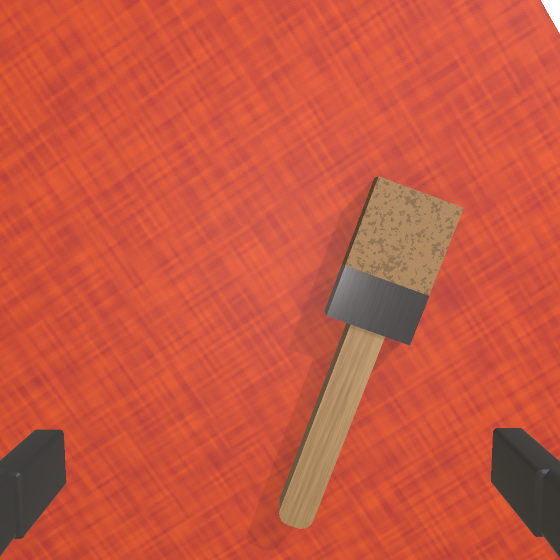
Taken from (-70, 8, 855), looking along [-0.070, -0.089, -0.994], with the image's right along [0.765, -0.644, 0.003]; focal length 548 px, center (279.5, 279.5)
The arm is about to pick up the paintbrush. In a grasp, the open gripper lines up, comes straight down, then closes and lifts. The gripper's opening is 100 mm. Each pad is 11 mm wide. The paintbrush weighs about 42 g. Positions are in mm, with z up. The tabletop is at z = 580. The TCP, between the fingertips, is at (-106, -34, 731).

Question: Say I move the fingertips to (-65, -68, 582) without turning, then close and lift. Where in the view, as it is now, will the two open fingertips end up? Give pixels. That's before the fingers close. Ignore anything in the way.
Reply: (283, 326) and (481, 326)

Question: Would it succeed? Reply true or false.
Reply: true
